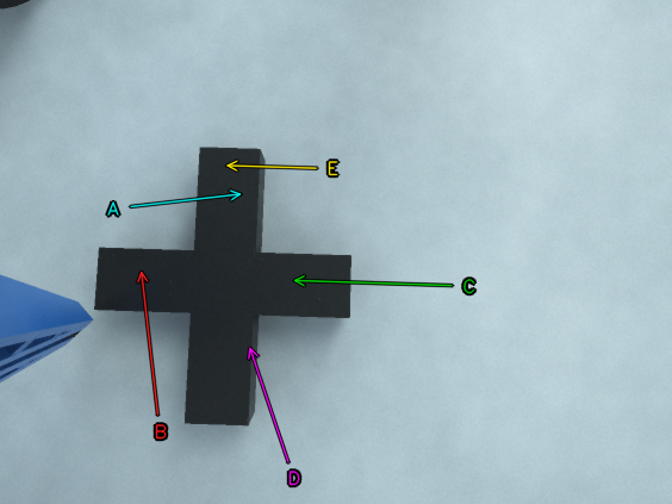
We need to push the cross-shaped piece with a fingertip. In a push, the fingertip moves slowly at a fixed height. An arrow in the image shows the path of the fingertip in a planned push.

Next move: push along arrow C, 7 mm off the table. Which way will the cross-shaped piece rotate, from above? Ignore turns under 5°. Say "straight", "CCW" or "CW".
straight
